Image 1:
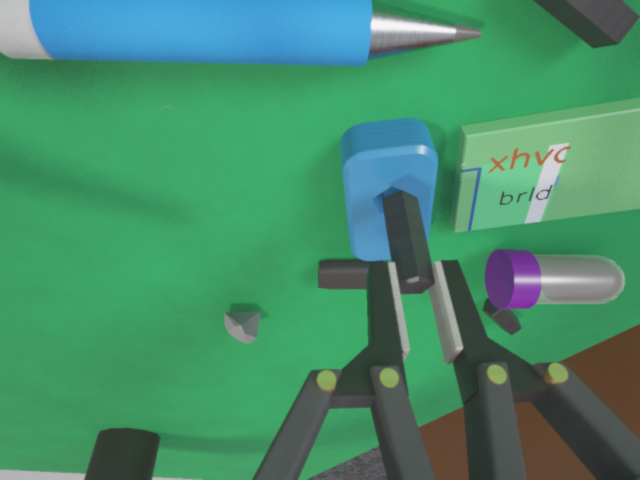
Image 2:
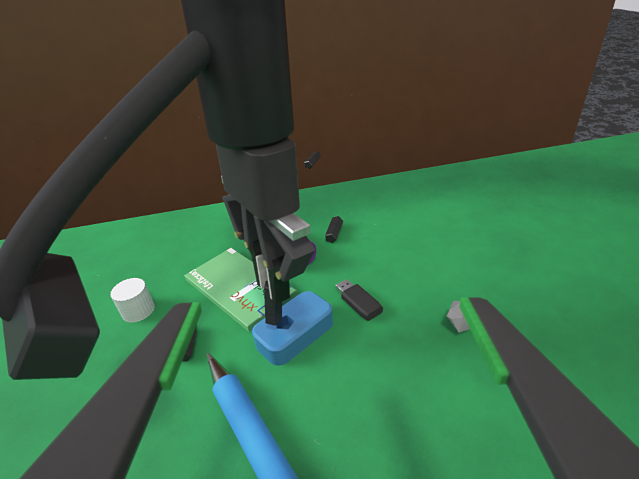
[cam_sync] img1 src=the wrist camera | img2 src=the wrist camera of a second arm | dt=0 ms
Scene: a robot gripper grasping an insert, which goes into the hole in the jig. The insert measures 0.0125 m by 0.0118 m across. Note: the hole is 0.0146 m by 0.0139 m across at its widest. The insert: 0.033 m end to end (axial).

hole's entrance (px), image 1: x=391, y=201
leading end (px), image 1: x=398, y=199
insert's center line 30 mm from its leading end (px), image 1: x=412, y=278
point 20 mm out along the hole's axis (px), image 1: x=400, y=241
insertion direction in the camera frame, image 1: [-0.03, -0.76, 0.65]
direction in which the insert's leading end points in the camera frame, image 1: [-0.04, -0.85, 0.52]
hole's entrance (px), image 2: x=284, y=322
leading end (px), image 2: x=273, y=320
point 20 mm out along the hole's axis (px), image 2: x=280, y=303
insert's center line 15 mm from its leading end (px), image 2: x=272, y=304
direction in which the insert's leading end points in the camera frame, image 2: [-0.04, 0.86, 0.50]
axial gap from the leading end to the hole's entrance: 8.0 mm
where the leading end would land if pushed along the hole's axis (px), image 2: x=274, y=328
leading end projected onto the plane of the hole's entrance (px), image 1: x=394, y=184

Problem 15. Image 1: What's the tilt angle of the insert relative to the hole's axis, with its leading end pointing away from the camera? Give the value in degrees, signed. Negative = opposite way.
-9

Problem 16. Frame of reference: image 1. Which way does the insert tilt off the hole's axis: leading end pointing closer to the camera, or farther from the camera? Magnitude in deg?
closer, 9 degrees

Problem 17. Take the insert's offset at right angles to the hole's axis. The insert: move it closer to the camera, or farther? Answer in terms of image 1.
Farther

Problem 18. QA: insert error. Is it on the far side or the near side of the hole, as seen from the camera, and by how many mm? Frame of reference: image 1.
Near side, 8.1 mm

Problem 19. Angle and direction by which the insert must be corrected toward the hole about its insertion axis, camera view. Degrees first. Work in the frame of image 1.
8° counterclockwise

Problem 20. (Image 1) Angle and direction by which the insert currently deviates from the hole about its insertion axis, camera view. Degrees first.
8° clockwise

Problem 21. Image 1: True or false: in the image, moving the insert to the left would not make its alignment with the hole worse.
True
